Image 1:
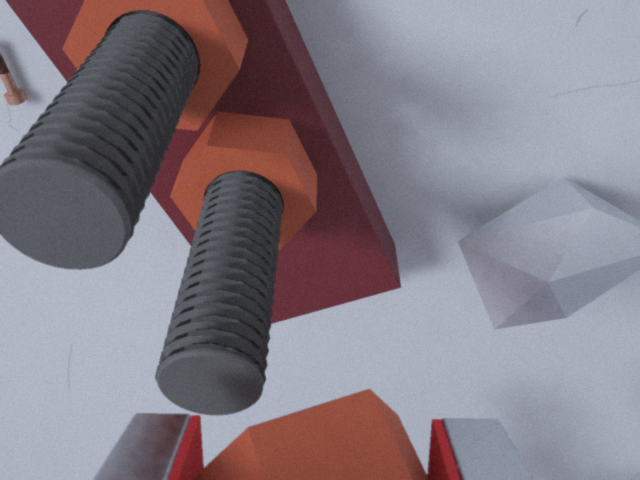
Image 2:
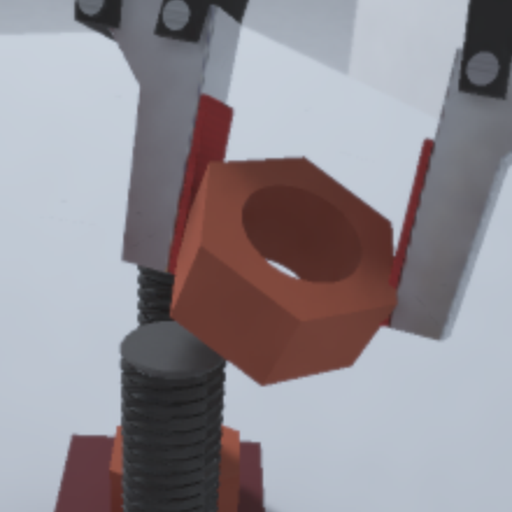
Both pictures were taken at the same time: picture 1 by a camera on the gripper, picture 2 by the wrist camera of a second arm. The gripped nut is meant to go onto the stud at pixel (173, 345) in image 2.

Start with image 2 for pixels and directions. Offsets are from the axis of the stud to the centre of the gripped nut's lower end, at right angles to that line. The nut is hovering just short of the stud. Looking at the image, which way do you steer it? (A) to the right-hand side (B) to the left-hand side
B
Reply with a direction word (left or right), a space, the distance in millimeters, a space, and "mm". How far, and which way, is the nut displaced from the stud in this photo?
right 16 mm
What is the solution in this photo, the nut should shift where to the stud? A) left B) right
A
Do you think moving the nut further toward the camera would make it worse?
Yes
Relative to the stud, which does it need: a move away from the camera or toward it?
away
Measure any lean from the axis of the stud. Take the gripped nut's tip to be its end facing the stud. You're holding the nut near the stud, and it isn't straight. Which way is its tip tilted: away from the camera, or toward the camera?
away
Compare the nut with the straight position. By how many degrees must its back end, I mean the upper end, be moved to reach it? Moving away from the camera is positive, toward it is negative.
+20°
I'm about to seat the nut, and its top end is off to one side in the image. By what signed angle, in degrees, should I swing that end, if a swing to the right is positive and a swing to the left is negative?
-16°
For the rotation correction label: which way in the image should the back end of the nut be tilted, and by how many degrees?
Left, 16°
